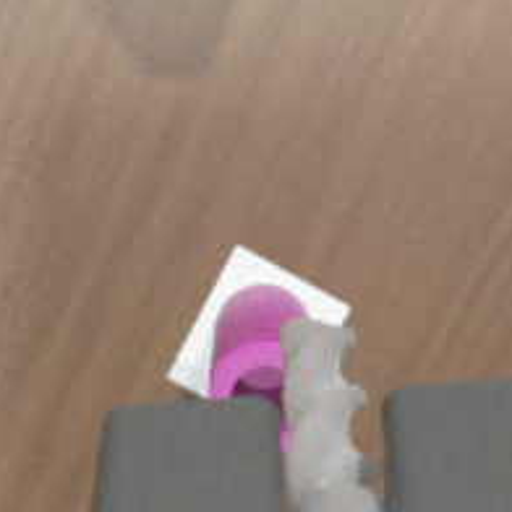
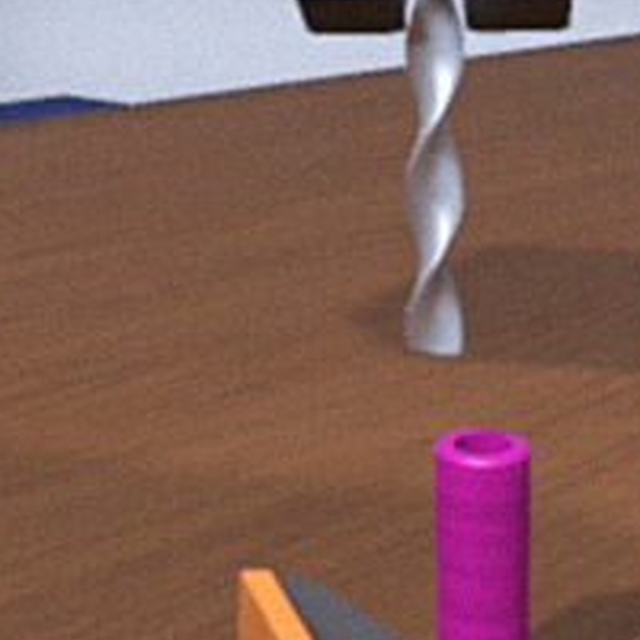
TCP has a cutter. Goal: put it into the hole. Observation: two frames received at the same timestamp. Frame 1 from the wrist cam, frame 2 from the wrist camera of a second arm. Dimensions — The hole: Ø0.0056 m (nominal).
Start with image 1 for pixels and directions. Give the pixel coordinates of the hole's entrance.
(265, 401)
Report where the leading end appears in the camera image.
(317, 336)
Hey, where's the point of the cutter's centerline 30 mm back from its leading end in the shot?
(334, 485)
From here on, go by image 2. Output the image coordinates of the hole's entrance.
(482, 444)
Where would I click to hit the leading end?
(433, 349)
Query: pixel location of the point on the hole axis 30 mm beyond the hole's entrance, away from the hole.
(481, 148)
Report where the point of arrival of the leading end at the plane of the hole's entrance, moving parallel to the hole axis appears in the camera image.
(434, 471)
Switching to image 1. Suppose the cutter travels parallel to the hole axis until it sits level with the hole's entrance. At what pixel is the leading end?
(312, 303)
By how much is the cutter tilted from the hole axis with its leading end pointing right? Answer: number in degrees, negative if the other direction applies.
0
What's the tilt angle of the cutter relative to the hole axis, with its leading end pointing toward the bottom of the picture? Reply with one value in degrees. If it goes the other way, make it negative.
-4
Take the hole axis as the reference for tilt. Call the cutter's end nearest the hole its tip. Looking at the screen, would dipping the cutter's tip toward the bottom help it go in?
Yes
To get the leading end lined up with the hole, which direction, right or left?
Left
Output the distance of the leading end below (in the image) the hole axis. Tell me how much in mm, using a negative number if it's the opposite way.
-7.5
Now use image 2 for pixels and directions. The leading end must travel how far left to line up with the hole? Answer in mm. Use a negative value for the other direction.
-4.5
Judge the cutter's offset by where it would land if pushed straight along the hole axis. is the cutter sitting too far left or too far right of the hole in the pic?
too far left
